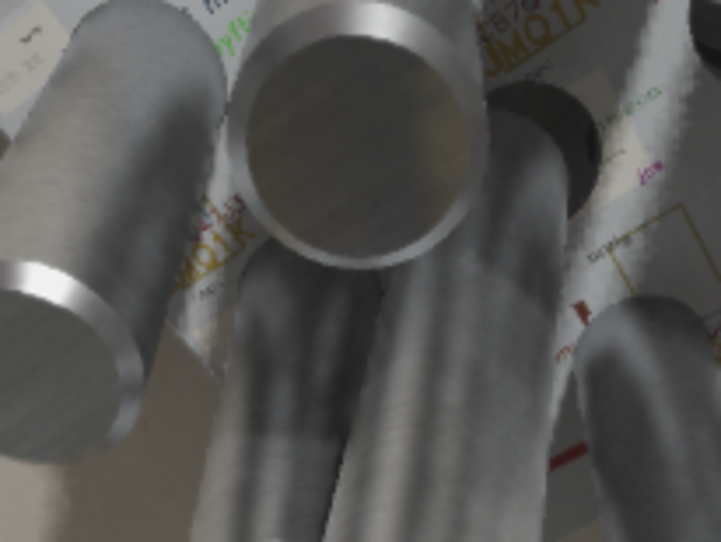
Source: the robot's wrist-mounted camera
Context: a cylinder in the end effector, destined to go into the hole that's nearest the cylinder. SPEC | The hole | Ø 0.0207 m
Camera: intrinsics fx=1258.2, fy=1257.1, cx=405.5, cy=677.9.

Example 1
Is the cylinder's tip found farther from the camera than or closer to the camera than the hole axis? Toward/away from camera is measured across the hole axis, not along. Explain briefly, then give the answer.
Tip at (490, 180), hole at (523, 162)
Gap along the axis ≈ 6.0 mm
Pushed straight in, it lands at (488, 161)
Its miss has a component of 7.3 px closer to the camera
Scale that way ≈ 7.46 px/mm
Offset = 7.3 / 7.46 = 1.0 mm
Answer: Closer
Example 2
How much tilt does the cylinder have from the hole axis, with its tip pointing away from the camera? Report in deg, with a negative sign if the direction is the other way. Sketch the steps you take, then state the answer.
If it were straight, the cylinder would be seen about 23° from end-on
It's seen about 28° from end-on
Its back end leans 28 - 23 = 5° farther from the camera, so its tip points closer to the camera
Answer: -5
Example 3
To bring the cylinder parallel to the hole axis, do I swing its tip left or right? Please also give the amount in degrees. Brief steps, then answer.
Tip at (490, 180)
50 mm back along its center line: (452, 420)
If it were straight, that would be at (514, 382)
The difference has a component of 67.6 px left
At about 9.78 px/mm, that's 67.6 / 9.78 = 6.9 mm
Its back end leans asin(6.9 / 50) = 8° that way, so its tip points right
Answer: 8° left
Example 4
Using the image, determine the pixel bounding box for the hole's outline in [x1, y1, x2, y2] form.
[446, 81, 601, 236]
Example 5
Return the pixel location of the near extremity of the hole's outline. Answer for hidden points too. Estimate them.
(513, 82)
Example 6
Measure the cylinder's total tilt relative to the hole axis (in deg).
9
